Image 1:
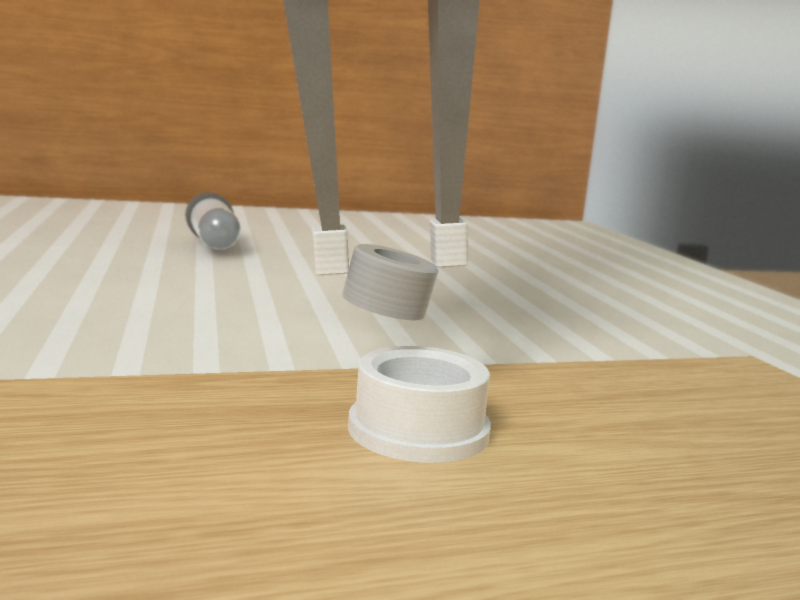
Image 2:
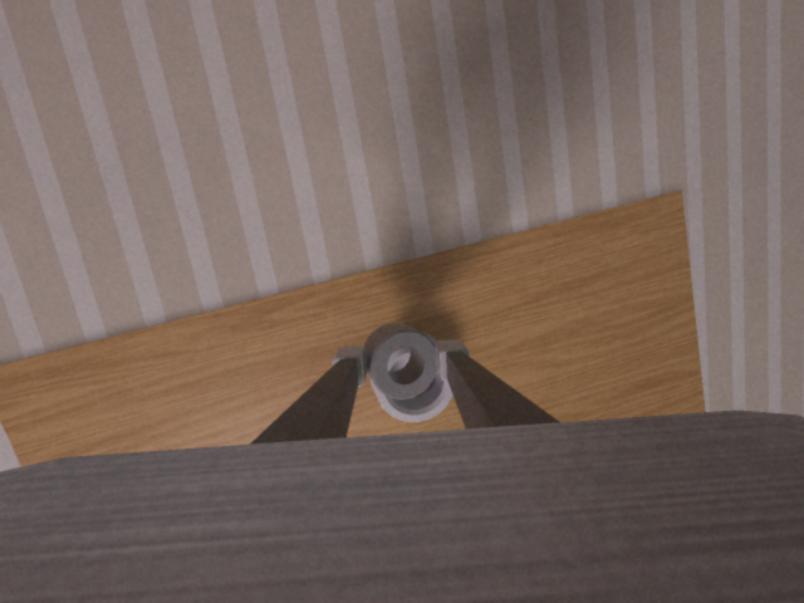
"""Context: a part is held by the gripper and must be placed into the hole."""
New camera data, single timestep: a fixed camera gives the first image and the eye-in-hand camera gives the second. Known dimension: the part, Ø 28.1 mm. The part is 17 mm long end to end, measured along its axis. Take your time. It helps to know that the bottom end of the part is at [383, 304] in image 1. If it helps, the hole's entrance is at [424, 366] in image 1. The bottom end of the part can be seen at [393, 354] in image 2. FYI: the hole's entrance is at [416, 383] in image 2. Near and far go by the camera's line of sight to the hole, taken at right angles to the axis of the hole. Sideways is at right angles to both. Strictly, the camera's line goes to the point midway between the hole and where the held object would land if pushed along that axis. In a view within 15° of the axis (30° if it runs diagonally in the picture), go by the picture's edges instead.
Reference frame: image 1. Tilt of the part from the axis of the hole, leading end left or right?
left
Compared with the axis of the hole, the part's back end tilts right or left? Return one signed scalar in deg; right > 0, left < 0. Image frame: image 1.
11
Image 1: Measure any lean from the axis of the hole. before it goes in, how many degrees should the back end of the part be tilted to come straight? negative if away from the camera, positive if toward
+2°
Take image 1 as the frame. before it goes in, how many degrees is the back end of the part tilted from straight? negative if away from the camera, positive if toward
-2°
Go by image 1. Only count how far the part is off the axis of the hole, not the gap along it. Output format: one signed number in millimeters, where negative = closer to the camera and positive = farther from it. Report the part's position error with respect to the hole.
18.0
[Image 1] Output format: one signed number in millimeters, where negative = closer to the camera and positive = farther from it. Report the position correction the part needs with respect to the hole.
-18.0
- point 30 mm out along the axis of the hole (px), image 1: [433, 271]
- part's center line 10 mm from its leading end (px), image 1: [391, 275]
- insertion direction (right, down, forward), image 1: [-0.08, 0.97, 0.25]
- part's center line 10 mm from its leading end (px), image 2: [401, 360]
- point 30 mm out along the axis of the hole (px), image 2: [430, 411]
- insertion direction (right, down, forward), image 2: [-0.14, -0.13, 0.98]
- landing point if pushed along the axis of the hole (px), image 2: [390, 346]
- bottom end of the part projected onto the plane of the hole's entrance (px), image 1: [380, 344]
